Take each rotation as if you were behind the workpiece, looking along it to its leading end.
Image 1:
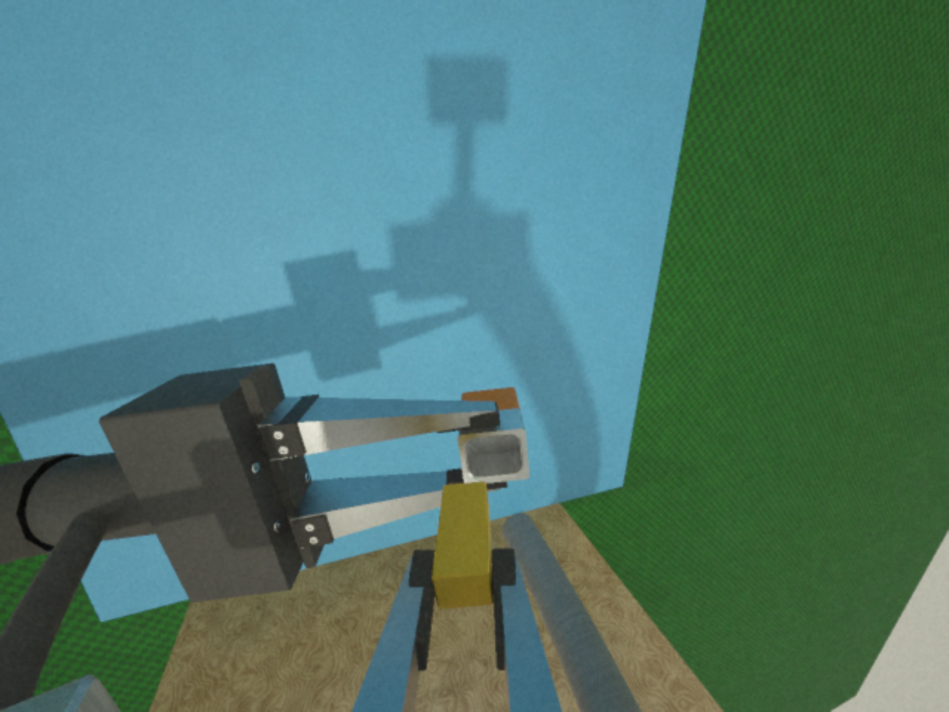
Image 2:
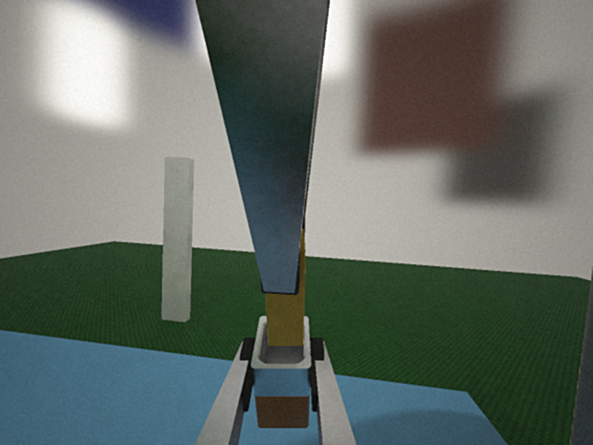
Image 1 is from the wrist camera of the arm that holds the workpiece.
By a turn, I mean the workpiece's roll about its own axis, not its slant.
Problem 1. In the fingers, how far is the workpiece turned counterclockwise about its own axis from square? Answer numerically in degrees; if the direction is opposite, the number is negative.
5.3
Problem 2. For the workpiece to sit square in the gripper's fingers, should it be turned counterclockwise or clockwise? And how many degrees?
5.3 degrees clockwise
